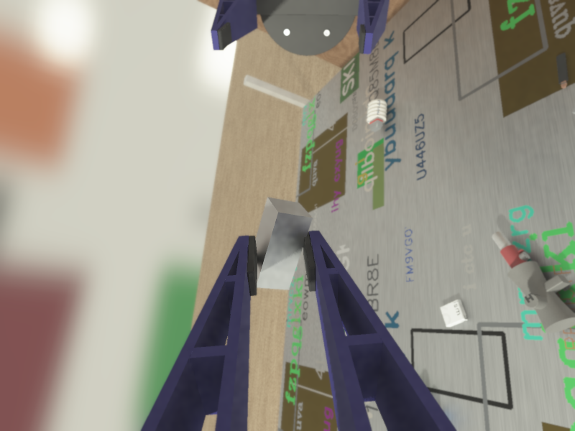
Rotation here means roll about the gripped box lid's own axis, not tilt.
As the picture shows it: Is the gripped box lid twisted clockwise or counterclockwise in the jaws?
Clockwise
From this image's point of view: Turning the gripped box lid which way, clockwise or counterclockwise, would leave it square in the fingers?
Counterclockwise
